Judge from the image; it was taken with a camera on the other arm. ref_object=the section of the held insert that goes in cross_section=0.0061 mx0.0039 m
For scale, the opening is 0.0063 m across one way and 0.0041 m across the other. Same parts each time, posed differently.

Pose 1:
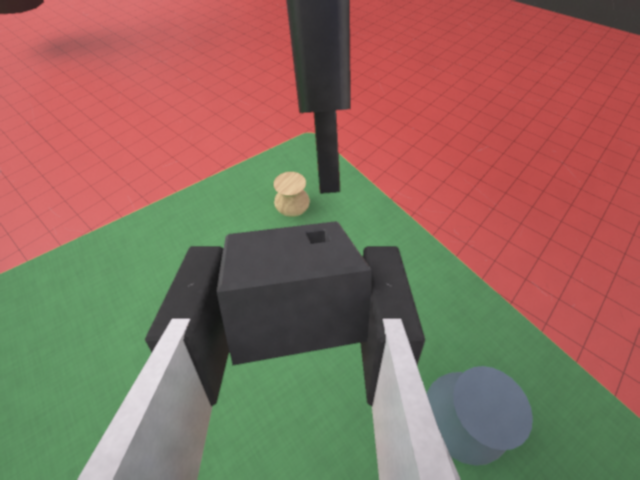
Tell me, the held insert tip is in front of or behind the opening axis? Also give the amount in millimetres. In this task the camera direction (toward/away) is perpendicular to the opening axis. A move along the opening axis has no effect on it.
2 mm in front
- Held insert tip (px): [329, 189]
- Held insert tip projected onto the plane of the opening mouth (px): [331, 238]
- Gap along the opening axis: 10 mm

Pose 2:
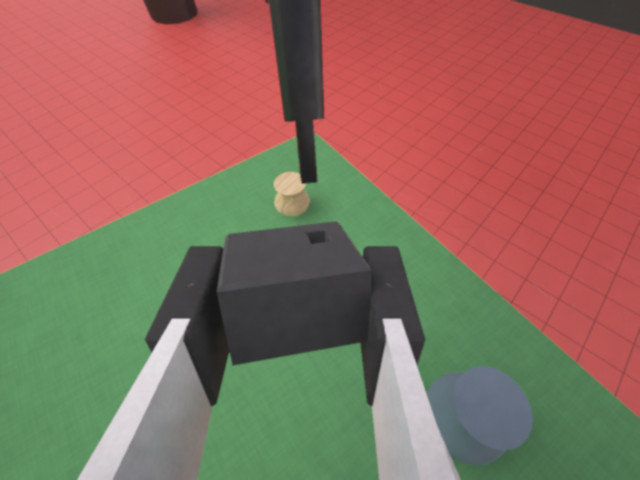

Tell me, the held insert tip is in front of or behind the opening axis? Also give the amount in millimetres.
15 mm behind
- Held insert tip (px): [308, 179]
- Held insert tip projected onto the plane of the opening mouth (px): [310, 211]
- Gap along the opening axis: 8 mm

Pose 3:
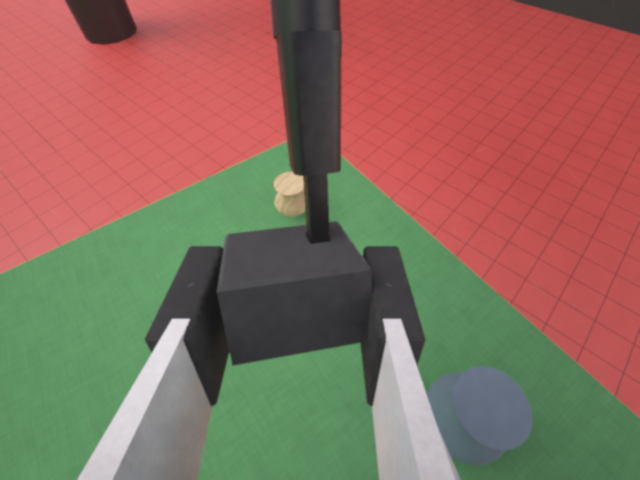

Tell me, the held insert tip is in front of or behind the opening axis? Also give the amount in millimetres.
0 mm
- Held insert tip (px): [318, 235]
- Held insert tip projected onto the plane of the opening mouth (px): [318, 235]
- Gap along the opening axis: 0 mm

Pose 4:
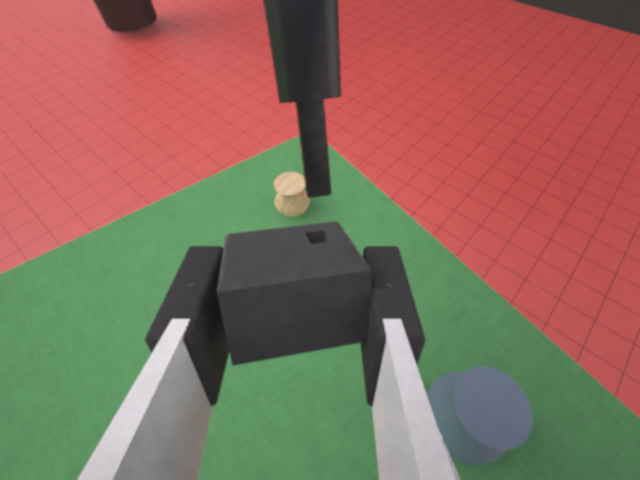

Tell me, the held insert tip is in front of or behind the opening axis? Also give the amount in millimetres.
10 mm in front
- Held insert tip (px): [318, 191]
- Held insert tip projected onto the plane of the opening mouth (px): [321, 259]
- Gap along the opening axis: 13 mm

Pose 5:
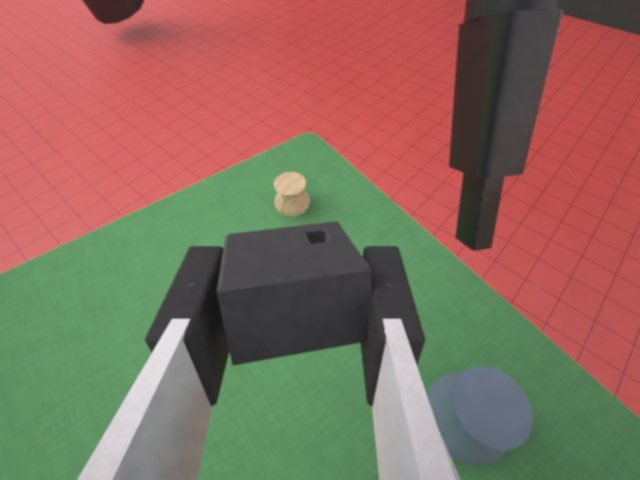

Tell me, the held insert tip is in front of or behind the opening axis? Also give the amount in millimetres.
1 mm in front
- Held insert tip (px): [472, 243]
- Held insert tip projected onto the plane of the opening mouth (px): [472, 244]
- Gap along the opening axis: 0 mm
